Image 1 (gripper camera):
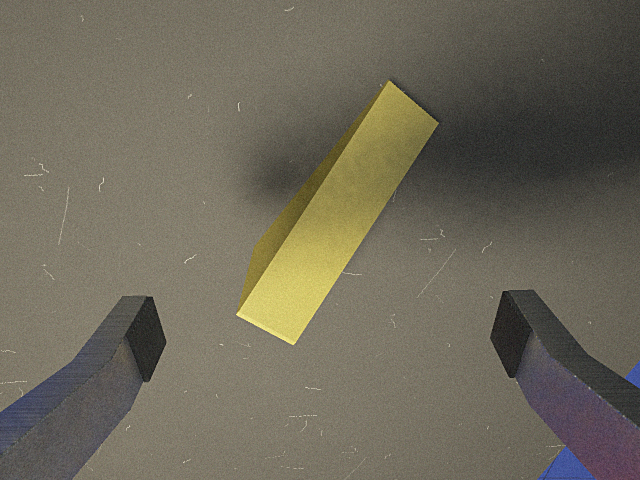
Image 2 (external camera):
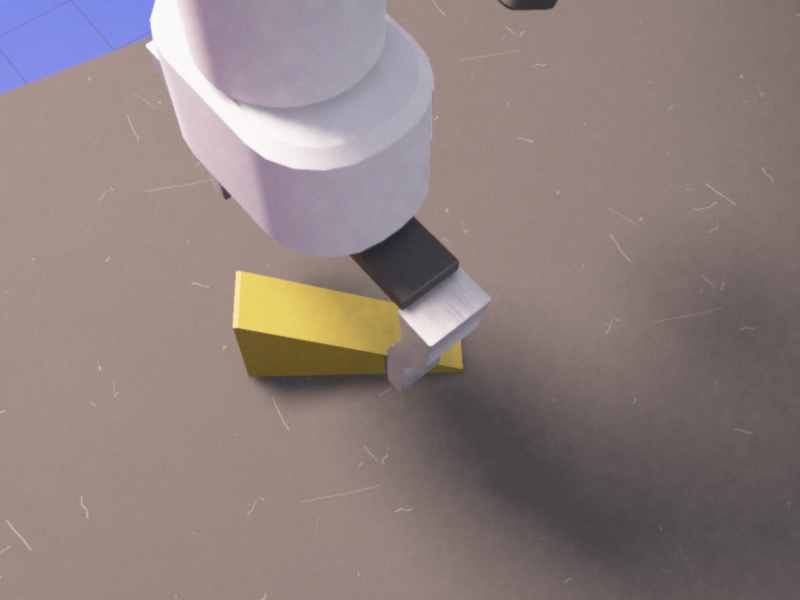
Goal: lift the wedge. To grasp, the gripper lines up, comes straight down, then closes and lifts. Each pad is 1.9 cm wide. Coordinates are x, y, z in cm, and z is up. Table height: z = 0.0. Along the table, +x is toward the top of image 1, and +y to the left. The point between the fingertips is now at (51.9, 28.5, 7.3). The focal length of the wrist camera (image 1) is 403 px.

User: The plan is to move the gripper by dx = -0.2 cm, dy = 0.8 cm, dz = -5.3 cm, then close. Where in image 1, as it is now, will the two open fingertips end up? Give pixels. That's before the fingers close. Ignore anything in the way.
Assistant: (184, 237) and (427, 233)

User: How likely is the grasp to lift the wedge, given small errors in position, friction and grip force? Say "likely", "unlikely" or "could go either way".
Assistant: likely

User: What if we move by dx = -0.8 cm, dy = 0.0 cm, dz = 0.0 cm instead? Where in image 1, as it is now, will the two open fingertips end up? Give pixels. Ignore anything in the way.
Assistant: (165, 338) and (489, 333)

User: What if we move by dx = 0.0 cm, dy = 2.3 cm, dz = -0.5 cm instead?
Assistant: (91, 309) and (415, 304)

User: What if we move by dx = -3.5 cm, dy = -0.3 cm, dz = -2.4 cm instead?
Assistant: (205, 343) and (460, 340)

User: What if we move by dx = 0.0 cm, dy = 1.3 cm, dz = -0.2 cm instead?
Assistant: (121, 315) and (451, 310)

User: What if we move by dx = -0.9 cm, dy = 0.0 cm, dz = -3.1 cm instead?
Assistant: (193, 281) and (459, 277)

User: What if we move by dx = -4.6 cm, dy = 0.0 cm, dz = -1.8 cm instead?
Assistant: (198, 373) and (453, 370)

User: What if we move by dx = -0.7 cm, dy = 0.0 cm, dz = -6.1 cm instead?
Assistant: (210, 235) and (441, 231)

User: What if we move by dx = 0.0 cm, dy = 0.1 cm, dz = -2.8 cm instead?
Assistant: (184, 267) and (465, 262)
